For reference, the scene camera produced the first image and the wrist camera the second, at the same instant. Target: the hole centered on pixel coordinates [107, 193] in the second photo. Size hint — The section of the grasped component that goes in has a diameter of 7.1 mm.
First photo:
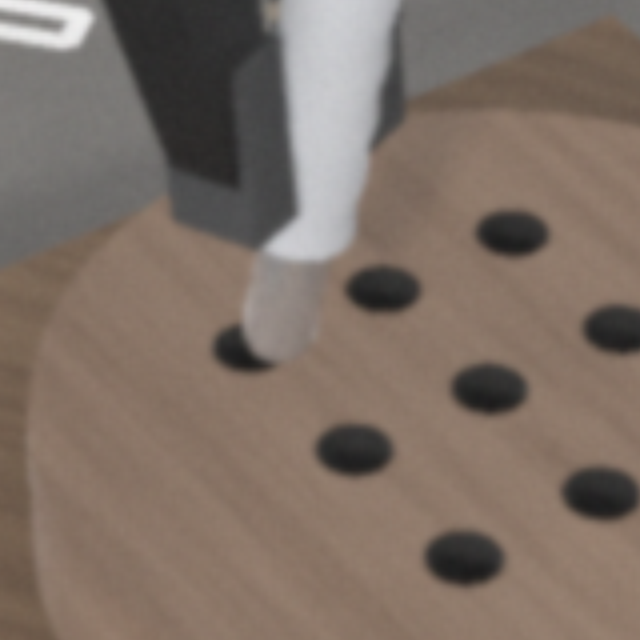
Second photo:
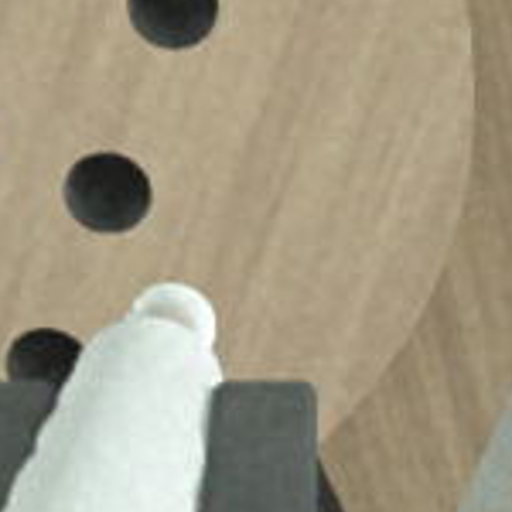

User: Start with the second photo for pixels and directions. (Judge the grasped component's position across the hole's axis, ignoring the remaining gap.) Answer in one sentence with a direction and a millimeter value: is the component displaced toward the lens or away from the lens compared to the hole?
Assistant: It is displaced 1.8 mm away from the lens.
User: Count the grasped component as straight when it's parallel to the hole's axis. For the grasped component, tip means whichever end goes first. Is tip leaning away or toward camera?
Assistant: away
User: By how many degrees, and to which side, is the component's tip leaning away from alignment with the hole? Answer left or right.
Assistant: 3 degrees, right
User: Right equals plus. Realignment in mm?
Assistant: -8.5 mm
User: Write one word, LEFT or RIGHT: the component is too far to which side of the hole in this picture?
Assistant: RIGHT
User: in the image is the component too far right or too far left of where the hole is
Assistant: too far right
